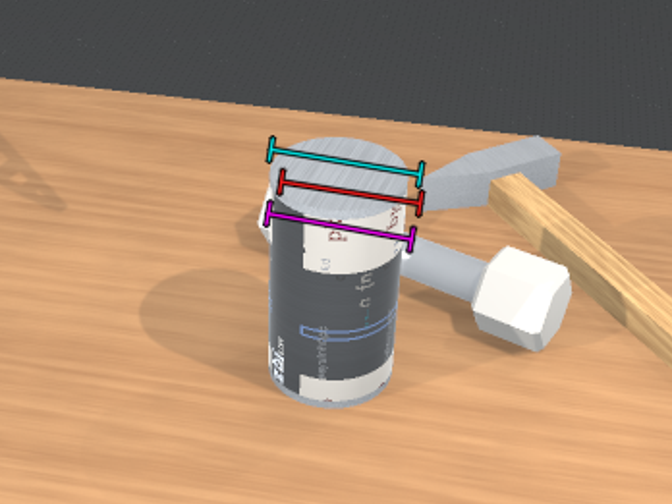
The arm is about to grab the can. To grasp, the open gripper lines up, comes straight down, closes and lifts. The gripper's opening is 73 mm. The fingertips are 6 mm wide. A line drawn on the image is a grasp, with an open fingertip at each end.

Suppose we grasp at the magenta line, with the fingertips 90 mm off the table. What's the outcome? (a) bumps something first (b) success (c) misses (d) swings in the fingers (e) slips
b
